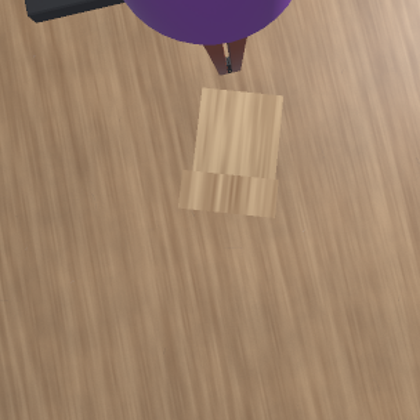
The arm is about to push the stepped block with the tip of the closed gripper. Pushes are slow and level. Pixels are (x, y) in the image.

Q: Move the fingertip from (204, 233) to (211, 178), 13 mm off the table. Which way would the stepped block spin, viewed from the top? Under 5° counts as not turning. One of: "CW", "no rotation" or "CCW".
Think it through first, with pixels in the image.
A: In the image, it goes mostly up.
The center of mass is at (233, 171).
The push's line passes left of the center of mass.
Pushing up, left of the center of mass, turns it clockwise.
Answer: CW
